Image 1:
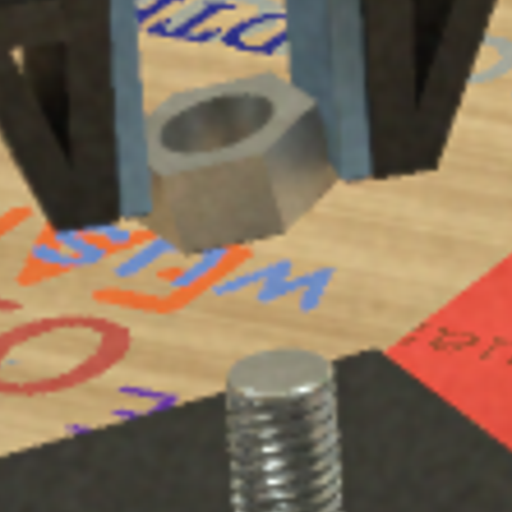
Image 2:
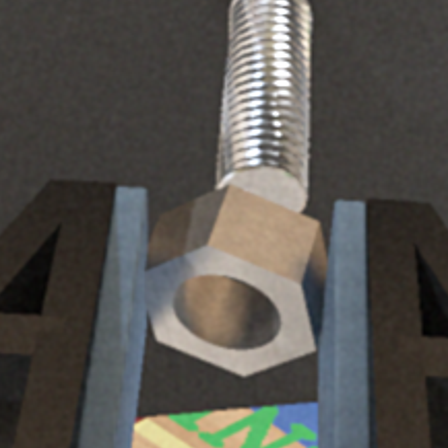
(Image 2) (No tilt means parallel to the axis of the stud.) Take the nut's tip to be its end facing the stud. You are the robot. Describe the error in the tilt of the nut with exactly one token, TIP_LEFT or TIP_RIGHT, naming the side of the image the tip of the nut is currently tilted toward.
TIP_RIGHT

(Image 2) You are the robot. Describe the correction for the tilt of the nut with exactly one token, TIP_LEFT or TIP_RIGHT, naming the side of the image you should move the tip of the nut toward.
TIP_LEFT

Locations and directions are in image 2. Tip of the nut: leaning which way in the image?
Right

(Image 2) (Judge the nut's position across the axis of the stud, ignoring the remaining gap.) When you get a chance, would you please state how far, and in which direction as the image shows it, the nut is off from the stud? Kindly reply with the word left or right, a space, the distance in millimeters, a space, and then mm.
left 0.8 mm

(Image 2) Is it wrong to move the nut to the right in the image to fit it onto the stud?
No

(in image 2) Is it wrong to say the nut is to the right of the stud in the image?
Yes

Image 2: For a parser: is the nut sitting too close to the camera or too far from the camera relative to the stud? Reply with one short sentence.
It is too close to the camera.

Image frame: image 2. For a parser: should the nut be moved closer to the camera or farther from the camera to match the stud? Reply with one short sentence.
It should be moved farther from the camera.

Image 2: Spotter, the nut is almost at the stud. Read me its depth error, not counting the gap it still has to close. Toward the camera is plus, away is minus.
+5.5 mm
